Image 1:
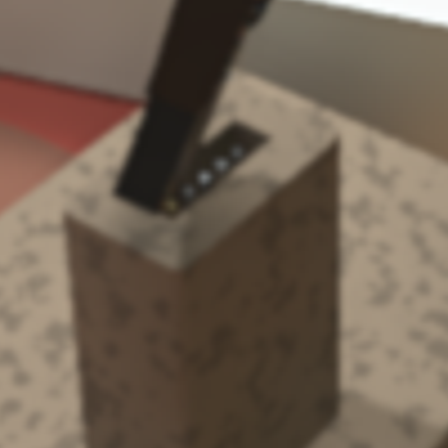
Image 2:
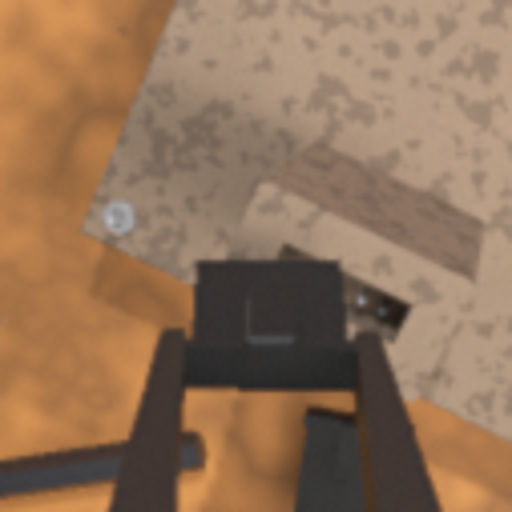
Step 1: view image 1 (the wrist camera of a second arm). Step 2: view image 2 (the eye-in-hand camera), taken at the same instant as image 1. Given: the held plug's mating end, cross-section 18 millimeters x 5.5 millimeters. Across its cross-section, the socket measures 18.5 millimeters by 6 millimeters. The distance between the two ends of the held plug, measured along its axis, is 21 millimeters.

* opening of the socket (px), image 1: (204, 168)
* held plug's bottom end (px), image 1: (157, 169)
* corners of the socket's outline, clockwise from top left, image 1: (132, 200), (234, 118), (273, 137), (173, 221)
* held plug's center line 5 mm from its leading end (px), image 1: (172, 132)
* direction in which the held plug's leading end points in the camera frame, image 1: [-0.35, 0.85, 0.39]
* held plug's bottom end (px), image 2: (267, 277)
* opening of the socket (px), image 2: (338, 293)
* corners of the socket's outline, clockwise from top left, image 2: (284, 241), (413, 304), (393, 344), (265, 282)
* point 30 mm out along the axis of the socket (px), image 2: (303, 351)
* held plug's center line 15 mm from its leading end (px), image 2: (269, 343)
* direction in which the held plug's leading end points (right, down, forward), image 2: [-0.02, -0.57, 0.82]
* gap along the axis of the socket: 6.0 mm
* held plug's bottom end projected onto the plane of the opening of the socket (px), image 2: (276, 268)
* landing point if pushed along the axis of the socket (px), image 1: (160, 210)
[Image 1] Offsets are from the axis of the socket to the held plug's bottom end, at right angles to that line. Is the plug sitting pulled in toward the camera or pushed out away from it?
Pulled in toward the camera, 7.0 mm.
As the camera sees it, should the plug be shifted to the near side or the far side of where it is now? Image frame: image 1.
the far side
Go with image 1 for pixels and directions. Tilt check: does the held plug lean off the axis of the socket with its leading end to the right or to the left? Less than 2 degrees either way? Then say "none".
left
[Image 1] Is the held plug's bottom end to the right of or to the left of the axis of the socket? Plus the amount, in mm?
5.3 mm left
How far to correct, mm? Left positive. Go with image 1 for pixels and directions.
-5.3 mm
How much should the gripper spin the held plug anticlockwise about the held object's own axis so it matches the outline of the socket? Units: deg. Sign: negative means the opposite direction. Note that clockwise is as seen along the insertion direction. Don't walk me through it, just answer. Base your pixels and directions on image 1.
-22
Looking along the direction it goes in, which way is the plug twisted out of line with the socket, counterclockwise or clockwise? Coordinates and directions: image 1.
It's twisted 22° counterclockwise out of line.
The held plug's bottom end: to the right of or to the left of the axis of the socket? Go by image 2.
left
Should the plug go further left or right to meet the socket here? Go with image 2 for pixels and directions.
right
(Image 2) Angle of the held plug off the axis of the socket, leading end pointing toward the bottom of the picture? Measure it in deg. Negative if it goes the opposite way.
-19
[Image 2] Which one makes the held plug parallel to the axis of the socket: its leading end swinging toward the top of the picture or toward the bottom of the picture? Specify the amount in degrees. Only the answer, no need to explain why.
19 degrees down
